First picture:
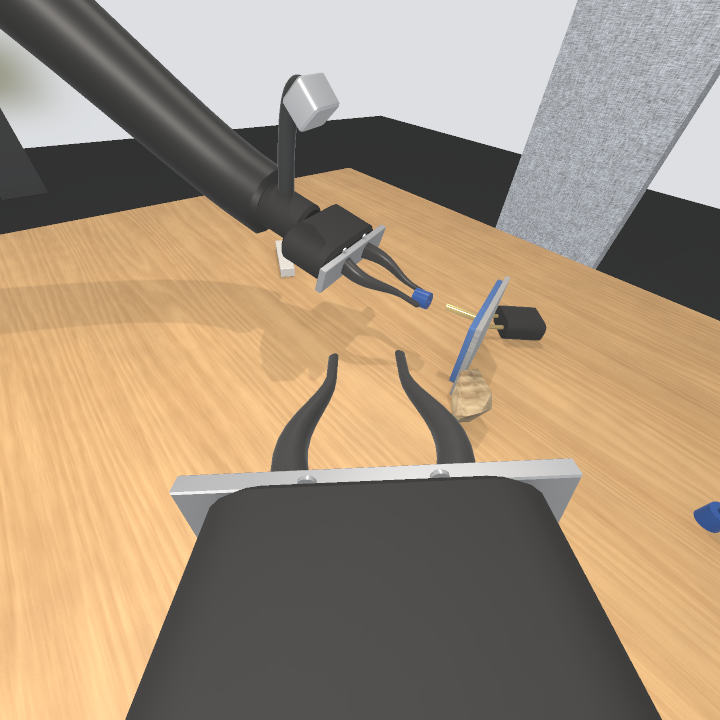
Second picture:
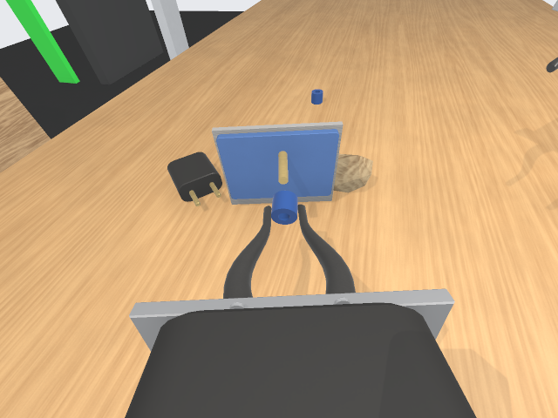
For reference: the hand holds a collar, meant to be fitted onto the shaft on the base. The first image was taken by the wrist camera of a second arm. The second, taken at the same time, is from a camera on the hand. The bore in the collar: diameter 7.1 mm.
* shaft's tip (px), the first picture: [446, 306]
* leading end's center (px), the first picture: [429, 301]
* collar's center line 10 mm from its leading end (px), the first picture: [419, 297]
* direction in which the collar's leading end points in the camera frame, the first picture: [0.82, 0.41, -0.41]
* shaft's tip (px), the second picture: [283, 180]
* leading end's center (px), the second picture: [285, 198]
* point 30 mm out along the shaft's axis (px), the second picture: [284, 215]
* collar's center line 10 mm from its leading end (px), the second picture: [284, 211]
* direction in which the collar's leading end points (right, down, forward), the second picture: [0.07, -0.78, 0.62]
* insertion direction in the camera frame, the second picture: [0.00, -0.75, 0.66]
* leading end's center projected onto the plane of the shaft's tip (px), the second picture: [284, 181]
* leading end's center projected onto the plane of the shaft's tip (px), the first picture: [445, 307]
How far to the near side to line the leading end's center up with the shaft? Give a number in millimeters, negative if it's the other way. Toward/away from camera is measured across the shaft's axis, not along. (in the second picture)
1
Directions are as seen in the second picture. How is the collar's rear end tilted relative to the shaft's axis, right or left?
left
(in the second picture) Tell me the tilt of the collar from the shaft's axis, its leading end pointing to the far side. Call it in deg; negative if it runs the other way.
-3
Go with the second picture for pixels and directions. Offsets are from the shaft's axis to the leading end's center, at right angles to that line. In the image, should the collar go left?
Yes
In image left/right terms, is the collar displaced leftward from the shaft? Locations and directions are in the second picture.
No
